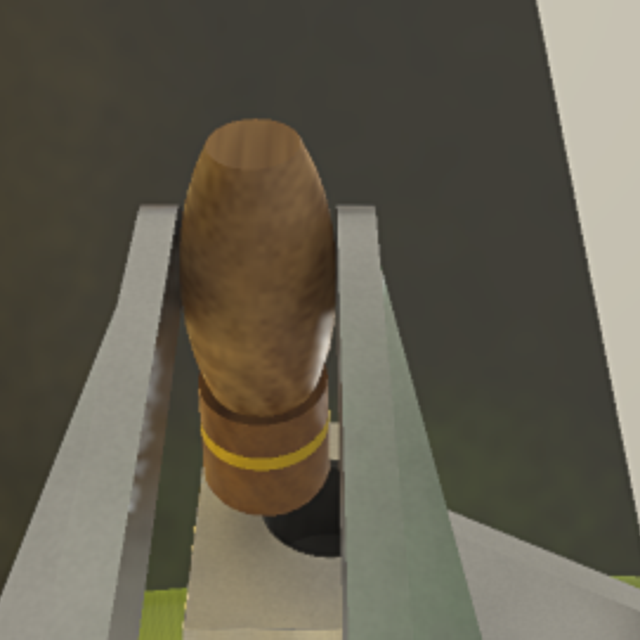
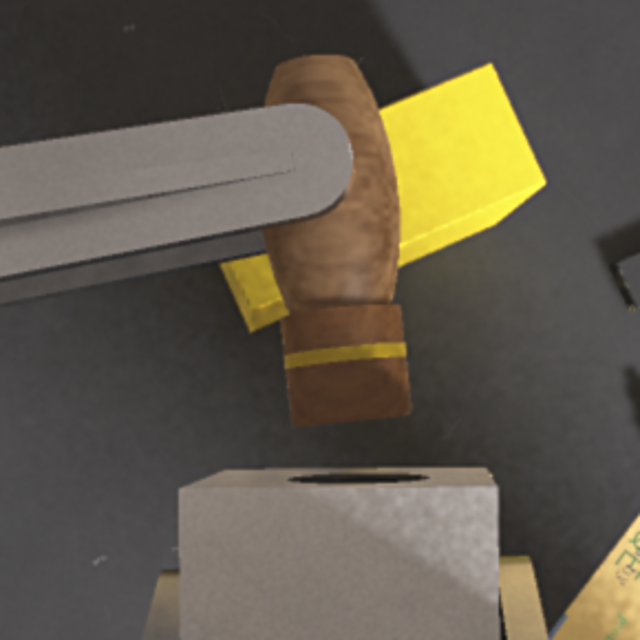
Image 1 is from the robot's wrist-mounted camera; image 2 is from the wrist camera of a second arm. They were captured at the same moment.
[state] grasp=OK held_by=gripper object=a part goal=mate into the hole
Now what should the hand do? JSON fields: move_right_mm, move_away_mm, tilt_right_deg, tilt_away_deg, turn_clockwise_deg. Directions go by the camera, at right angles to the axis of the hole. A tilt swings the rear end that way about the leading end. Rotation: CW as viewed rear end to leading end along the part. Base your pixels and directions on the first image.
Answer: {"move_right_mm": 9.1, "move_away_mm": 1.4, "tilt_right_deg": 1, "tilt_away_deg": 5, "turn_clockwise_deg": 0}
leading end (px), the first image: [266, 468]
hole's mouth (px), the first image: [329, 505]
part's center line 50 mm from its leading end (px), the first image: [254, 169]
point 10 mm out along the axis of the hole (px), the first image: [330, 448]
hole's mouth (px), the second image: [358, 478]
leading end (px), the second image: [351, 421]
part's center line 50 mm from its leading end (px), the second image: [317, 92]
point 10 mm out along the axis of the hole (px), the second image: [357, 407]
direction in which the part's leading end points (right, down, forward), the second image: [0.11, 0.99, -0.07]
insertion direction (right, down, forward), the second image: [0.01, 1.00, -0.04]
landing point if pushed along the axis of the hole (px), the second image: [352, 473]
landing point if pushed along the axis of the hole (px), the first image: [267, 513]
